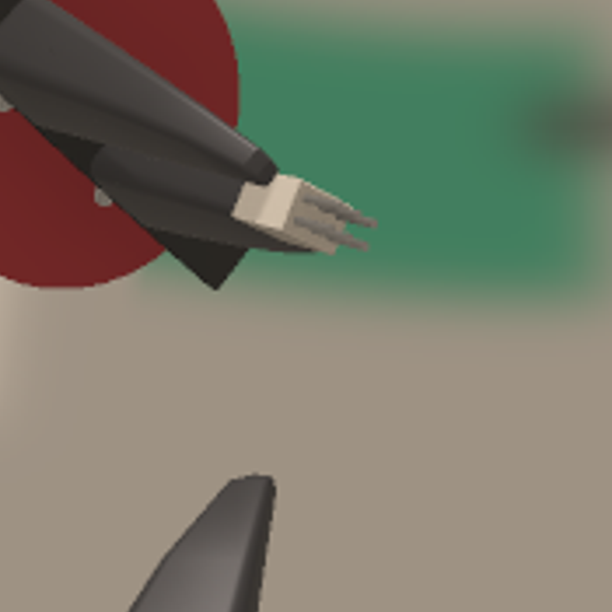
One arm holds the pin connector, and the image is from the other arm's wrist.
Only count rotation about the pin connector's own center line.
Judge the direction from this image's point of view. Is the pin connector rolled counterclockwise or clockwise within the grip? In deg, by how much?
counterclockwise, 15.6 degrees

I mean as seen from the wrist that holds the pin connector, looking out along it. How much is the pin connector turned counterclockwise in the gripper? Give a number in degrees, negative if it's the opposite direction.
-15.6

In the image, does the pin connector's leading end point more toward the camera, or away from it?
toward
